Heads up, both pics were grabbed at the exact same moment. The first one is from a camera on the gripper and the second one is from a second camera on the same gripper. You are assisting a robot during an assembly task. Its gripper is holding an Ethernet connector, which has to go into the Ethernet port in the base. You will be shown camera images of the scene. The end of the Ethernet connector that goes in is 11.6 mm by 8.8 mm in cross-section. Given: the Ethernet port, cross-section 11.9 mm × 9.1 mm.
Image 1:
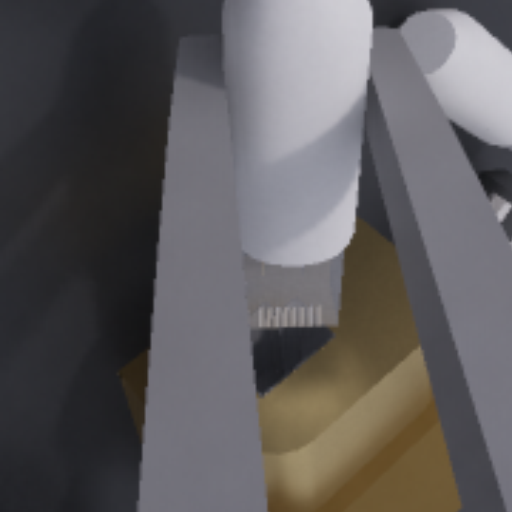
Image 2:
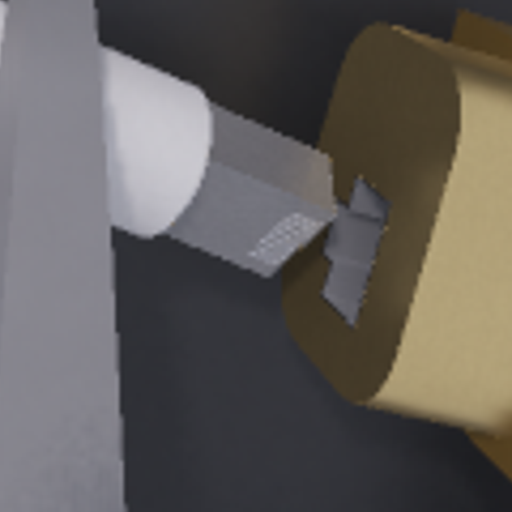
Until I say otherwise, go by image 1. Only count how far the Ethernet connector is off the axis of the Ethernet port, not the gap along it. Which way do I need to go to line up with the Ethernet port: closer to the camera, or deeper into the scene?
Closer to the camera.

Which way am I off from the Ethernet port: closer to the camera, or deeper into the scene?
Deeper into the scene.

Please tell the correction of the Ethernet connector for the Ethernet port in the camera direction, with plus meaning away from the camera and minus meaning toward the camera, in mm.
-1.0 mm

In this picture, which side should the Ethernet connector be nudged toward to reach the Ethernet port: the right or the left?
It should be nudged toward the left.

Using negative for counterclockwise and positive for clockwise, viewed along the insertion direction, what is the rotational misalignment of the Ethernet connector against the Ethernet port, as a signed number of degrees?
+36°

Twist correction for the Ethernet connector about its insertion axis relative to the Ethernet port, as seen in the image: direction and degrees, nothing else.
counterclockwise 36°

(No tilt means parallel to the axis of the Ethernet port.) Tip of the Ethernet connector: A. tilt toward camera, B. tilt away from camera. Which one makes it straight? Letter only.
B

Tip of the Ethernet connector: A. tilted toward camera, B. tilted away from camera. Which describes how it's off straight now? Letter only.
A

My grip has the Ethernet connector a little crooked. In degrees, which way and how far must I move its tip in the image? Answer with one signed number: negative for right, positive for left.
-6°

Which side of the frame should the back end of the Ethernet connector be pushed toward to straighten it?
Left

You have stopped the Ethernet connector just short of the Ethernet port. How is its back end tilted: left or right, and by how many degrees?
Right, 6°
